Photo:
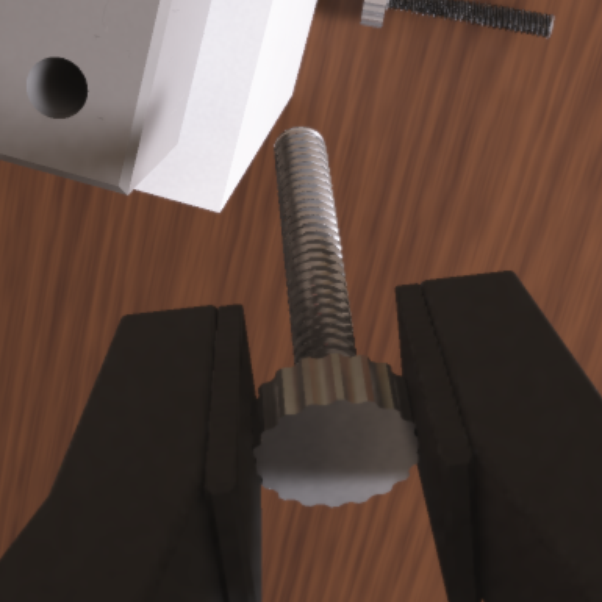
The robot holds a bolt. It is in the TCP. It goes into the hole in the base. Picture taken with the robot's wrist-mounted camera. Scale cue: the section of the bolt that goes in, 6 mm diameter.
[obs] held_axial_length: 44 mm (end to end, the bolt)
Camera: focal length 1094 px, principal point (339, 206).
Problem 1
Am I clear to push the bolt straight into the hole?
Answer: No. Swing the bolt's back end 9° to the left and 25° toward the top of the picture, pivoting on its tip. Shift the bolt 28.5 mm to the left and 6.0 mm toward the top of the picture. Then guide it straight in.
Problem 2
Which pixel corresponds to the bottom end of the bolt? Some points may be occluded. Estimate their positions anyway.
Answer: (299, 145)
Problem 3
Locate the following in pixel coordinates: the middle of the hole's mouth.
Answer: (57, 88)
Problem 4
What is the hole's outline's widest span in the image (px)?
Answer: 64
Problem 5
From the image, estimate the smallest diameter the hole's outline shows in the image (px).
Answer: 59
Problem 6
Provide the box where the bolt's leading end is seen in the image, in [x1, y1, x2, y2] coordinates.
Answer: [274, 125, 324, 165]
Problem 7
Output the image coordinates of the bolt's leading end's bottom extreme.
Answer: (298, 165)
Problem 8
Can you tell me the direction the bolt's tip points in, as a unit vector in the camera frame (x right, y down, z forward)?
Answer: [-0.10, -0.64, 0.76]
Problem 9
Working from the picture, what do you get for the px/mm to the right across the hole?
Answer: 8.5
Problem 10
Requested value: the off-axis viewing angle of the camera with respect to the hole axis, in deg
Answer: 20
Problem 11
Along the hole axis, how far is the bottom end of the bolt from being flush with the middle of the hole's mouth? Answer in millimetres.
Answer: 2.4 mm
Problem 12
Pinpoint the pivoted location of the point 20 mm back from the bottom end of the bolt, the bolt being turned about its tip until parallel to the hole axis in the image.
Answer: (280, 188)
